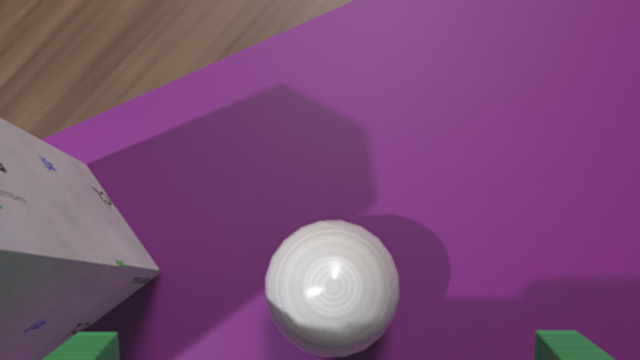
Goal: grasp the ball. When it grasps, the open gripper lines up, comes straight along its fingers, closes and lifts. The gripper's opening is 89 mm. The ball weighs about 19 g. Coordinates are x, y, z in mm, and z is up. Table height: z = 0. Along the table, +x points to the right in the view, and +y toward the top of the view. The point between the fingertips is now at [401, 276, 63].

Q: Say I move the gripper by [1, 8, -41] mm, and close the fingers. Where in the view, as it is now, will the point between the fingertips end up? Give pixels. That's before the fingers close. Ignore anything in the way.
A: [328, 314]

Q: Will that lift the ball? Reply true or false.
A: true

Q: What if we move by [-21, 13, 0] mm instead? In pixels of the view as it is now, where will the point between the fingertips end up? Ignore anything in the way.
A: [230, 294]

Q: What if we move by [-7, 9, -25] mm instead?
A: [299, 311]

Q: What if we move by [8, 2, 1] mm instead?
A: [363, 346]
